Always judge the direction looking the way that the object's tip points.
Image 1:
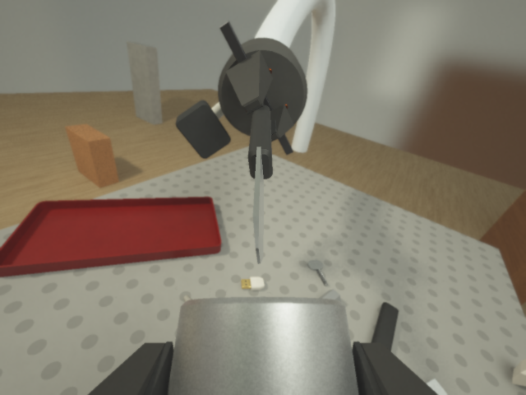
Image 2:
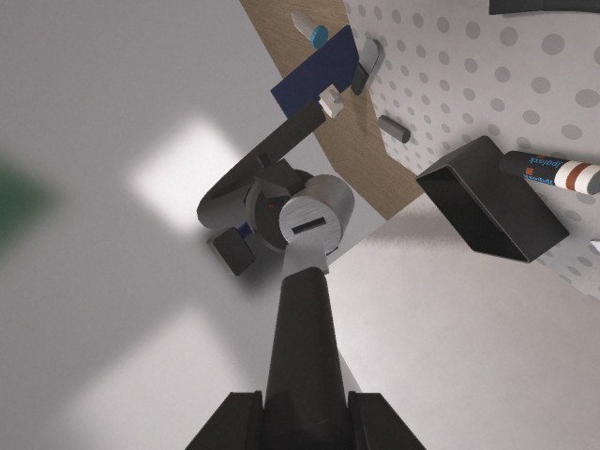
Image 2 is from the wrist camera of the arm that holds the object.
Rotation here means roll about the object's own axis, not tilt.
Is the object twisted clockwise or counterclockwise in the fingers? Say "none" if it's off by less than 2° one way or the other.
Counterclockwise
